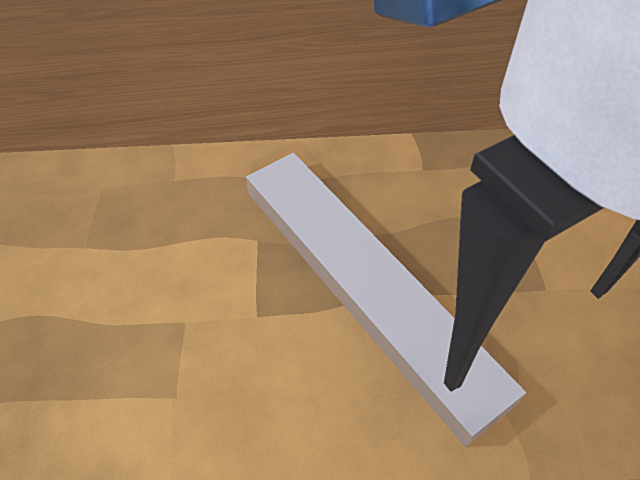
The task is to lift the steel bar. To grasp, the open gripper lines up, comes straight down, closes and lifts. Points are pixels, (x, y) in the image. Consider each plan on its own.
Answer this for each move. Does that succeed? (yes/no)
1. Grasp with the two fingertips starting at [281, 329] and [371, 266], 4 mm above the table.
no
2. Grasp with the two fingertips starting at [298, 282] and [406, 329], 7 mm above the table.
no
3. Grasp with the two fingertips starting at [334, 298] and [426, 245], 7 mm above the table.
yes
